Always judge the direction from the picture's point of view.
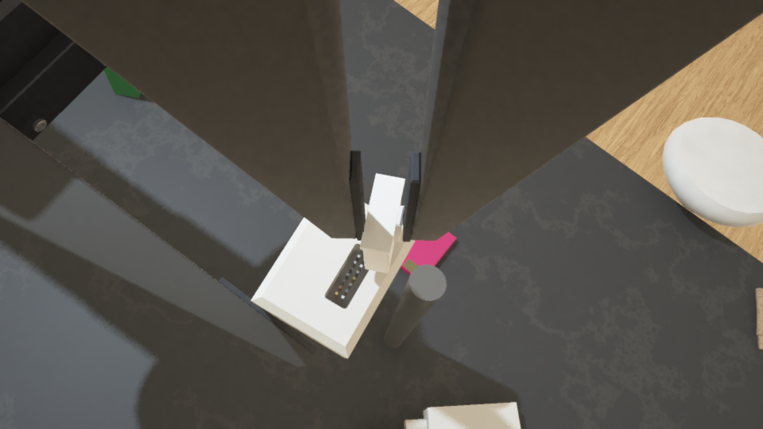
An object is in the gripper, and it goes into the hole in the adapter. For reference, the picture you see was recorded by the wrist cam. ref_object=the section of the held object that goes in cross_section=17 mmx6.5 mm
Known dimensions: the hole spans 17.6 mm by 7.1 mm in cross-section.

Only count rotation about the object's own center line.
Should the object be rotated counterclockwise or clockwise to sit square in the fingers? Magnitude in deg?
Counterclockwise, 10.1 degrees
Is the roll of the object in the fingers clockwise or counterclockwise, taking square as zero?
Clockwise
